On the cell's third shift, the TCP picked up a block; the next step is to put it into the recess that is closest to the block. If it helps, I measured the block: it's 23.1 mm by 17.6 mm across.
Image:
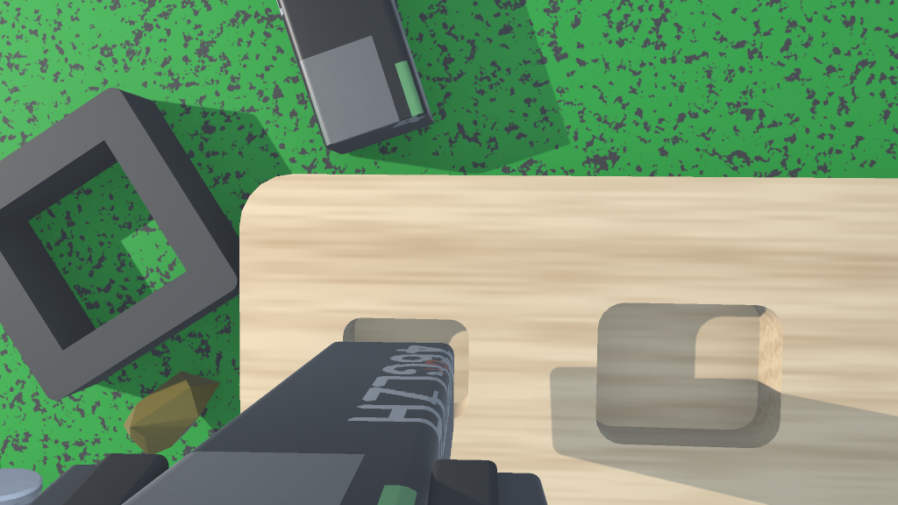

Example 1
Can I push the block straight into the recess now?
Yes. It's lined up and straight, so guide it straight in.
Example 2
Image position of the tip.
[390, 390]
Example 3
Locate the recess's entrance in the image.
[405, 368]
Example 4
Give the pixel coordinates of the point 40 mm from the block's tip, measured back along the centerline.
[348, 468]
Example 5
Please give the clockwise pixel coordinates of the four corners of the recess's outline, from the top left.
[343, 317], [469, 319], [468, 419], [342, 416]
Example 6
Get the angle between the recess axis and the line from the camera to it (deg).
15°
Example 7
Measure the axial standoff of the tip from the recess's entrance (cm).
2.13 cm
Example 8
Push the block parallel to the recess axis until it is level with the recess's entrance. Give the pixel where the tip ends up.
[405, 364]
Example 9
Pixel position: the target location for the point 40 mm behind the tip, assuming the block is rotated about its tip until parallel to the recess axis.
[339, 476]
